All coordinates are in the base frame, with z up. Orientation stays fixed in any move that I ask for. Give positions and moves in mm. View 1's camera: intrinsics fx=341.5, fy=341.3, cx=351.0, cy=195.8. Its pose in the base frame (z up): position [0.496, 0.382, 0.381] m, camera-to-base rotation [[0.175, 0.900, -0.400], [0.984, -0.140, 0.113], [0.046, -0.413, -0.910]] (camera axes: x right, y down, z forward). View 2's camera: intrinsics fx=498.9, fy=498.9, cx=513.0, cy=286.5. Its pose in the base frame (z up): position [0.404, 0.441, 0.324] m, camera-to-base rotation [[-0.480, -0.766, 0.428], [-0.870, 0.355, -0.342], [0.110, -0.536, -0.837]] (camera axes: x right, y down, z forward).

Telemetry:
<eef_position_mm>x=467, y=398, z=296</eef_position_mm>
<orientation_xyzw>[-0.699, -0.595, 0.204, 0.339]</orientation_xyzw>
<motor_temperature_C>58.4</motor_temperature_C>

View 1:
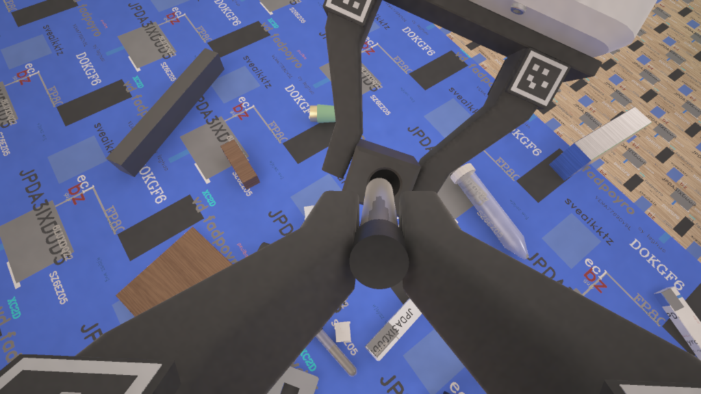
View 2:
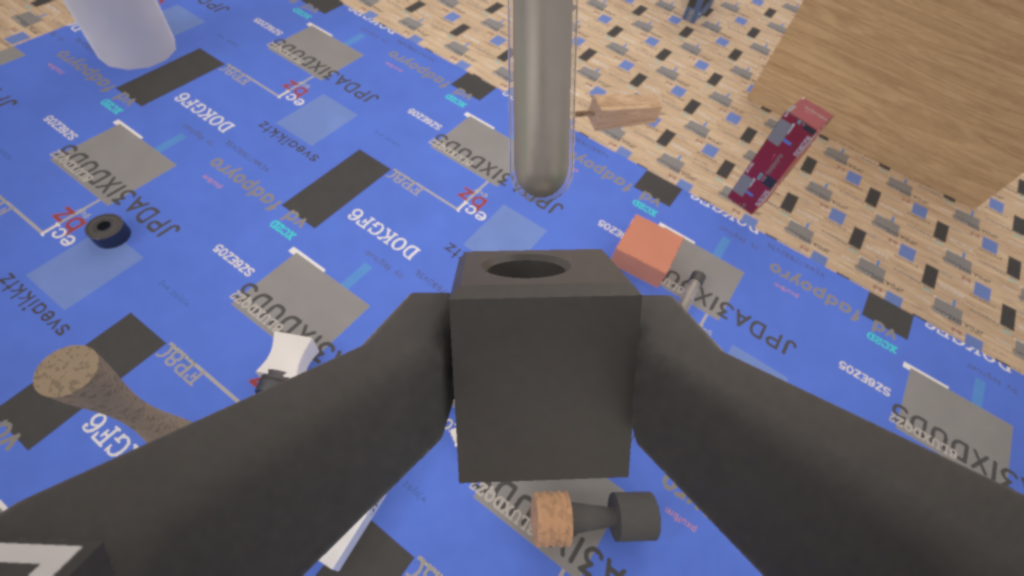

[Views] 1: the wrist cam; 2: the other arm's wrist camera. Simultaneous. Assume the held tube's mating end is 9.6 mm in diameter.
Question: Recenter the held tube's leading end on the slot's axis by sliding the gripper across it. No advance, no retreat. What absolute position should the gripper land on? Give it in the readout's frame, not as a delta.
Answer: x=468, y=400, z=296
